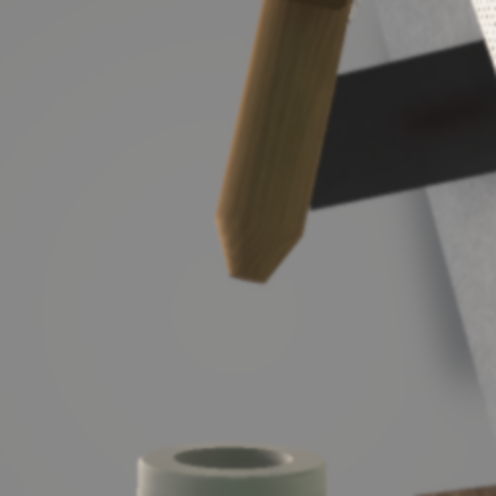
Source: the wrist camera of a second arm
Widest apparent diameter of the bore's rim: 119 px
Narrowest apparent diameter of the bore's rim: 22 px
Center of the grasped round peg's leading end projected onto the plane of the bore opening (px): [245, 455]
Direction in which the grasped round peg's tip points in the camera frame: [-0.21, 0.98, -0.06]

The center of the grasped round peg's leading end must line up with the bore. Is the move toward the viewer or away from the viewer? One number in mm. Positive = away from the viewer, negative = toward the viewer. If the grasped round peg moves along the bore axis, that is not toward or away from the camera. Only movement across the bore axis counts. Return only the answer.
-1.4

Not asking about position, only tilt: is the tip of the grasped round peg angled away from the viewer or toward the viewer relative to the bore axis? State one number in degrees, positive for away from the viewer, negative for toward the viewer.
+1
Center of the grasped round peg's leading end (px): [247, 279]
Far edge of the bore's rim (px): [233, 447]
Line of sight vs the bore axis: 80°
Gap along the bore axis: 27.8 mm
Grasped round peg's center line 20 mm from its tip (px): [273, 159]

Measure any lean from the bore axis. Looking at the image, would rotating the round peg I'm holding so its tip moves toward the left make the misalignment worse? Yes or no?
Yes

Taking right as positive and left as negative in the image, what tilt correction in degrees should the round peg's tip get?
12°
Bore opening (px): [232, 457]
